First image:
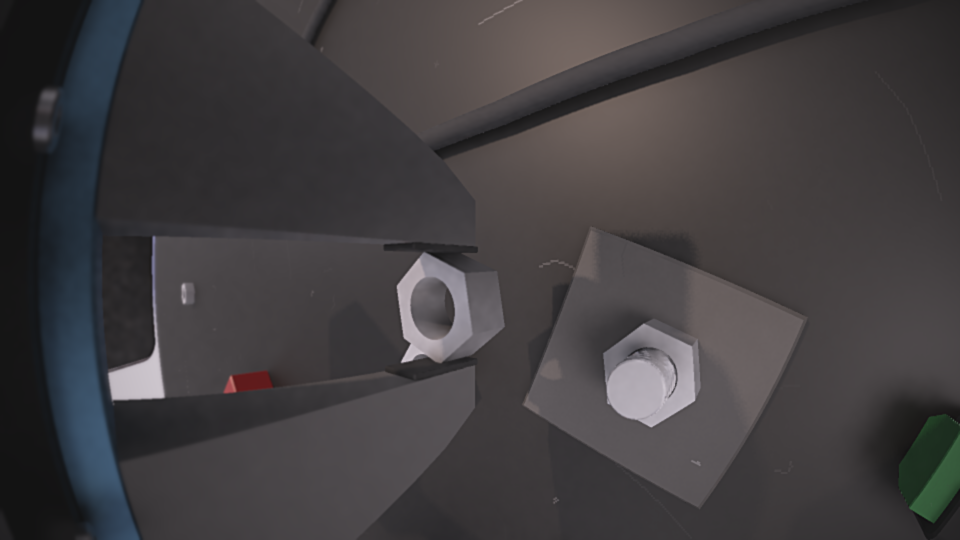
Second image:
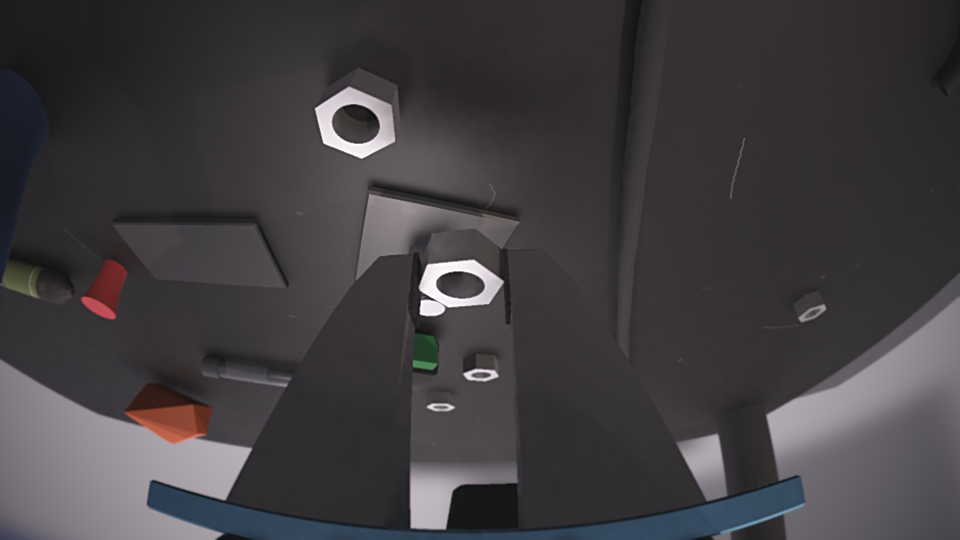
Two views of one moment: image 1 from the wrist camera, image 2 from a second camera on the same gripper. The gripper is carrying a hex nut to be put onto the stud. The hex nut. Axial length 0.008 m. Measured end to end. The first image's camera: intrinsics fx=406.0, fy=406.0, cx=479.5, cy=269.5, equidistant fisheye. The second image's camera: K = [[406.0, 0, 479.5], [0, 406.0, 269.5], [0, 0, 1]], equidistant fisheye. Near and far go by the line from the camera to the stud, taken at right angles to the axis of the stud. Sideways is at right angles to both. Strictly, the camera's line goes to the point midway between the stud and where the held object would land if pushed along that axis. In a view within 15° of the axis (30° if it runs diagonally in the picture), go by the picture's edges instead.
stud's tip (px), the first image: (634, 390)
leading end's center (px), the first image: (465, 303)
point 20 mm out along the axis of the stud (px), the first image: (584, 438)
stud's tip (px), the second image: (428, 308)
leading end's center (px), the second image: (462, 253)
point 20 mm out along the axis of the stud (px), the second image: (425, 373)
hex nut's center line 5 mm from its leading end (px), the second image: (461, 272)
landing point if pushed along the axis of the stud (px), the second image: (462, 242)
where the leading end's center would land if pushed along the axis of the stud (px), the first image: (476, 302)

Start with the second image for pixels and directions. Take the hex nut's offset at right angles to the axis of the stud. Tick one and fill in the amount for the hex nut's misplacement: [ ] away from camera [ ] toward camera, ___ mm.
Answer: Toward camera, 31 mm

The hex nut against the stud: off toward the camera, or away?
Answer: toward the camera

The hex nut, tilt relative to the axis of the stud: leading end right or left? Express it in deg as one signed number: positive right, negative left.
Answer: 3

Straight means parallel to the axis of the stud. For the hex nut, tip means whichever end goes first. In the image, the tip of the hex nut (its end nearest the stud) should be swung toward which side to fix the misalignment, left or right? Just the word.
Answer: left

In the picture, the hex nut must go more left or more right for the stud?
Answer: More left

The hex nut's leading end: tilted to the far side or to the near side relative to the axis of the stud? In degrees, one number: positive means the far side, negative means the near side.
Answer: 2

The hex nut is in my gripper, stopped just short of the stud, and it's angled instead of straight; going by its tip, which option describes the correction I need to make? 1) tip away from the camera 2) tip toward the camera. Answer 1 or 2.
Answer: 2

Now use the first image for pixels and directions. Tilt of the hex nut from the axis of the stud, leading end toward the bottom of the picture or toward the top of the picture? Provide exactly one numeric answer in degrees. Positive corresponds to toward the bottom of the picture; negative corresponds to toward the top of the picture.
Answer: -1

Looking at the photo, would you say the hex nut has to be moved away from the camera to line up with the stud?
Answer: No

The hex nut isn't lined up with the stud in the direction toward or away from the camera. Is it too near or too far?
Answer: Too far
